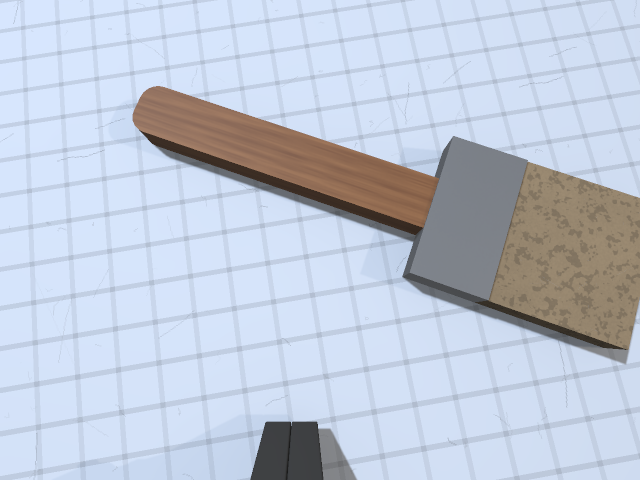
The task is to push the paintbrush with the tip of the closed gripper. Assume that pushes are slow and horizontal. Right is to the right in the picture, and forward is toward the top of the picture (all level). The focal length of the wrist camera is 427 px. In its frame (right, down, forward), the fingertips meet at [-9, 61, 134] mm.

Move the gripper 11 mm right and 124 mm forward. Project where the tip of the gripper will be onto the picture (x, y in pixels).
[325, 74]

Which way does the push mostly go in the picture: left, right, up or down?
up

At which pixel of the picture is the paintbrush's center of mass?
[430, 208]

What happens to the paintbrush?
It slides, and turns clockwise by about 30° (seen from above).
